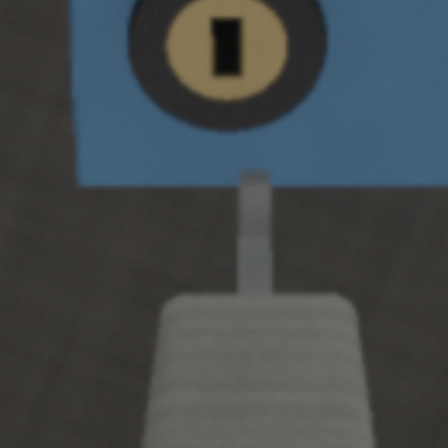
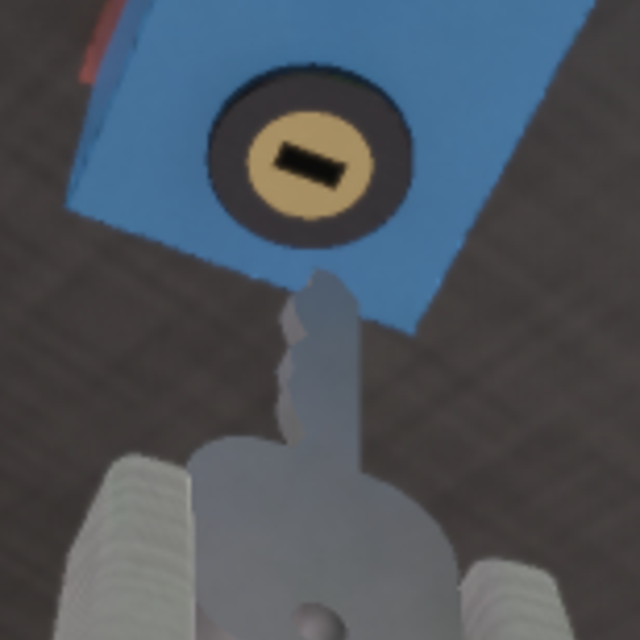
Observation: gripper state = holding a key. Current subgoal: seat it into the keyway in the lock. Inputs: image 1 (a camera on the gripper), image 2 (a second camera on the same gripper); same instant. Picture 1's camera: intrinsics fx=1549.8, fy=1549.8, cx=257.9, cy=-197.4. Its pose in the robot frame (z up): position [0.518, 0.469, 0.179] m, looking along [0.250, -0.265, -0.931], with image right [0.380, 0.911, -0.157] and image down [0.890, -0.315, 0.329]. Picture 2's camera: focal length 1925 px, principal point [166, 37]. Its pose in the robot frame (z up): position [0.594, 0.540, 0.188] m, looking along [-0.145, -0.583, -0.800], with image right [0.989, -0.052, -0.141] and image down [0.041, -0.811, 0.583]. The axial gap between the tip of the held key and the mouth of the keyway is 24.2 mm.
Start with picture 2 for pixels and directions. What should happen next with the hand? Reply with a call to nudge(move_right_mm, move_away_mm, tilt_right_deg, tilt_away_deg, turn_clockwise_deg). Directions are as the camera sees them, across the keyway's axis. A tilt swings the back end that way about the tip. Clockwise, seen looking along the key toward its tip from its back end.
nudge(-1.4, 2.6, 0, 0, 0)
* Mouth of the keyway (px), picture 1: [227, 46]
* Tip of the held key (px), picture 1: [254, 179]
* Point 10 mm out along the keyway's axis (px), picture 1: [225, 95]
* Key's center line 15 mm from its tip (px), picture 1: [254, 284]
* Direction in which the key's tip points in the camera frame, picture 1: [0.00, -0.33, 0.94]
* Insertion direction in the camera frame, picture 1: [0.00, -0.33, 0.94]
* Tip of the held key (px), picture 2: [320, 281]
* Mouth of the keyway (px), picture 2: [309, 165]
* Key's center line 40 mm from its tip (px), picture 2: [311, 603]
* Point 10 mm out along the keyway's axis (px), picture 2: [307, 219]
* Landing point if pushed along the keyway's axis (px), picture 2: [323, 144]
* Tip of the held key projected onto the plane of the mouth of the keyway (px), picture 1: [254, 49]
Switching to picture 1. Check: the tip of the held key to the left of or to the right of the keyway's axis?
Right
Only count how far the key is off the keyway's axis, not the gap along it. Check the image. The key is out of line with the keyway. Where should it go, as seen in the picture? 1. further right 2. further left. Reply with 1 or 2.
2
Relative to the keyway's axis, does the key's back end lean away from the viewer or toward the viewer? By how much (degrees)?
0°
